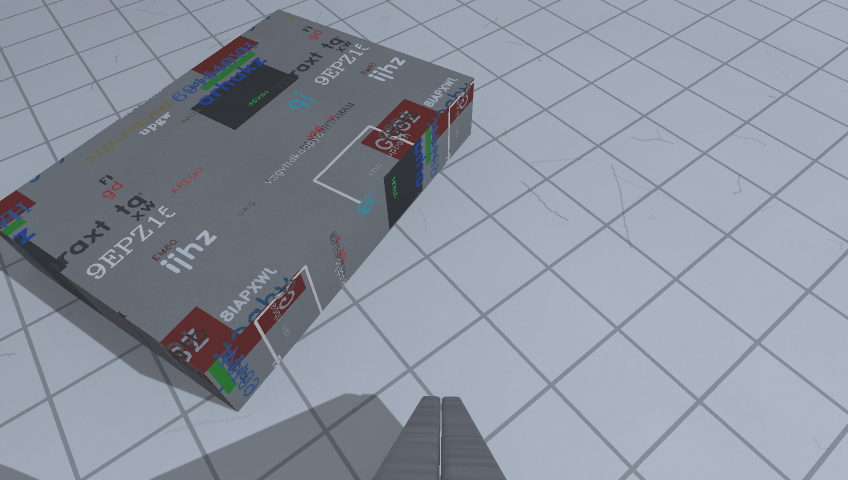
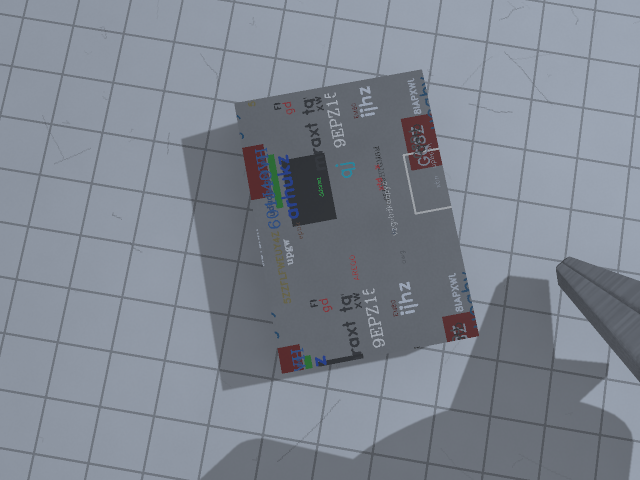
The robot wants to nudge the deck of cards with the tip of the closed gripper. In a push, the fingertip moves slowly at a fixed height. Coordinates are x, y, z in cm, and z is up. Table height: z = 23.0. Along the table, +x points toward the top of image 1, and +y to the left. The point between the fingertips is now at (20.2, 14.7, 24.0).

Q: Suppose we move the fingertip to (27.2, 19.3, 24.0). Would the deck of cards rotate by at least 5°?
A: No

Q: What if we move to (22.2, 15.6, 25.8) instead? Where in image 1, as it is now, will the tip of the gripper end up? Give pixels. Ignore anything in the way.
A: (391, 276)

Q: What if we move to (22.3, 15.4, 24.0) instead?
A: (404, 320)
